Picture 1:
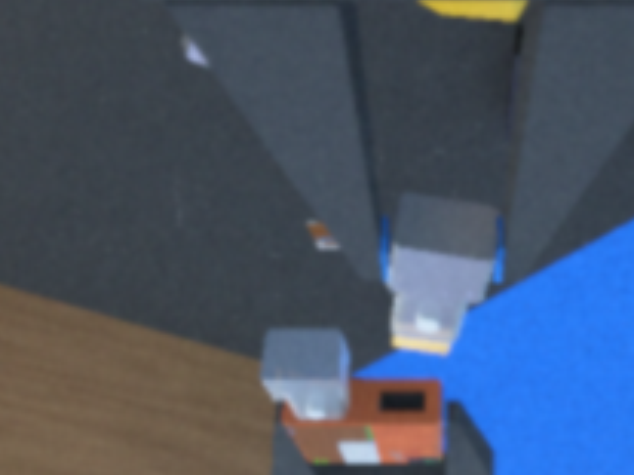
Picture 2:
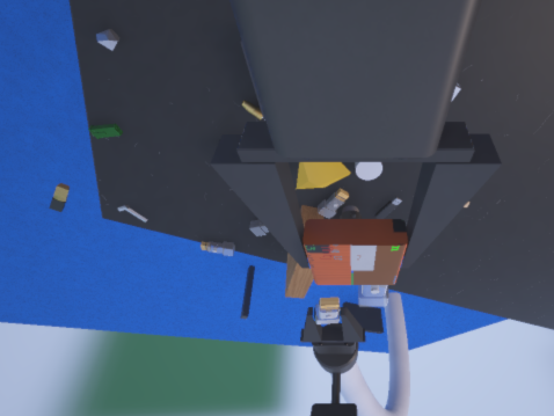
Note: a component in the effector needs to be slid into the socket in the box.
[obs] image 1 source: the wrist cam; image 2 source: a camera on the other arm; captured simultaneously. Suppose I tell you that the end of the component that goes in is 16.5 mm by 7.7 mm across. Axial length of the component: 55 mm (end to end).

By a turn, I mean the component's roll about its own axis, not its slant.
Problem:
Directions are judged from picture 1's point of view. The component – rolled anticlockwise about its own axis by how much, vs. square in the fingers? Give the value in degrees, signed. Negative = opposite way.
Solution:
-6

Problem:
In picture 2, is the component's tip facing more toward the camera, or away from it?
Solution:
toward
